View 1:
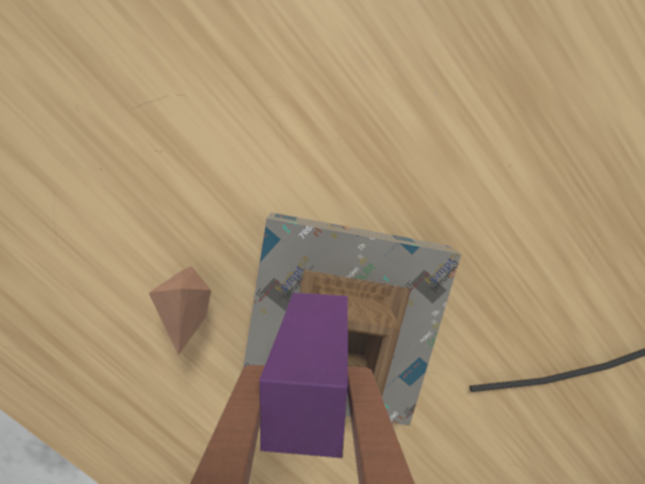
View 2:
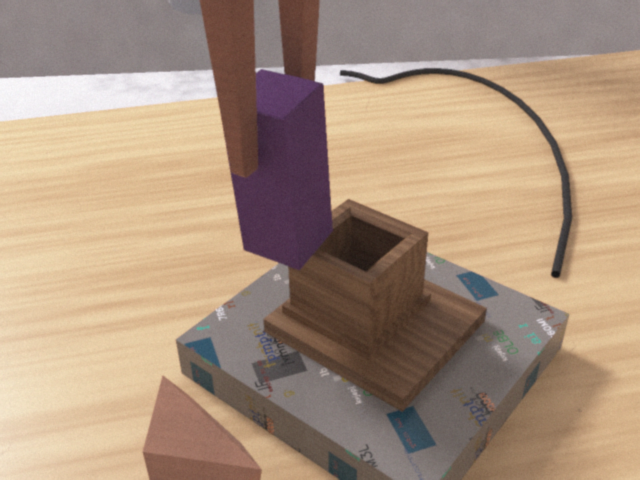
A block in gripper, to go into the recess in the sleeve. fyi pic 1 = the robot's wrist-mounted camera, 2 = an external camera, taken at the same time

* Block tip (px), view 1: [319, 318]
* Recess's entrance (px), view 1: [351, 358]
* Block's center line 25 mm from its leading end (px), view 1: [313, 354]
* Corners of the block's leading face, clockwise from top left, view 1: [293, 292], [347, 295], [344, 344], [292, 340]
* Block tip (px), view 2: [288, 241]
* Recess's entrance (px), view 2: [358, 237]
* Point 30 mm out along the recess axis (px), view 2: [359, 155]
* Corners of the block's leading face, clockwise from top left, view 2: [278, 213], [332, 231], [299, 271], [243, 251]
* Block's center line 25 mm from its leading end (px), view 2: [281, 177]
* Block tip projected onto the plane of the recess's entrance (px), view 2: [288, 243]
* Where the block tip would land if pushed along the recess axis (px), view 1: [319, 317]
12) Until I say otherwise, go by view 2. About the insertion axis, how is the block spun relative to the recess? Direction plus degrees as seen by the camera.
CCW 9°
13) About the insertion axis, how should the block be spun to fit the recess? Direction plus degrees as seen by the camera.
CW 9°
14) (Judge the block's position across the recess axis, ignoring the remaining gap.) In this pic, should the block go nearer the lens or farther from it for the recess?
Farther
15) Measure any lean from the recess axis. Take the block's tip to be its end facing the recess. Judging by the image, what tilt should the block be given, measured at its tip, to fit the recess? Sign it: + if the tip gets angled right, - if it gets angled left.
-3°
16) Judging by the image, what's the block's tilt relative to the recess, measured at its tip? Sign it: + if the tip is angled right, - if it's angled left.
3°
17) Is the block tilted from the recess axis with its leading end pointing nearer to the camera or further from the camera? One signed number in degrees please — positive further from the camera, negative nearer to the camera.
5
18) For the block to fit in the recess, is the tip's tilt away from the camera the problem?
Yes
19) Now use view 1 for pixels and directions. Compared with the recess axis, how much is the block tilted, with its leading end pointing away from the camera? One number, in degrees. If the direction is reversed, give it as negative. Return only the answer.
1
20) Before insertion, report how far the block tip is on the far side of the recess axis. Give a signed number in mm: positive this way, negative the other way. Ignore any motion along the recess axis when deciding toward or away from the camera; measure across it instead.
-19.5
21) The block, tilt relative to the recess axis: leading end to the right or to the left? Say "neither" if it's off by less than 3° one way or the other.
Right
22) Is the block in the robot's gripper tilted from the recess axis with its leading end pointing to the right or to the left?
Right
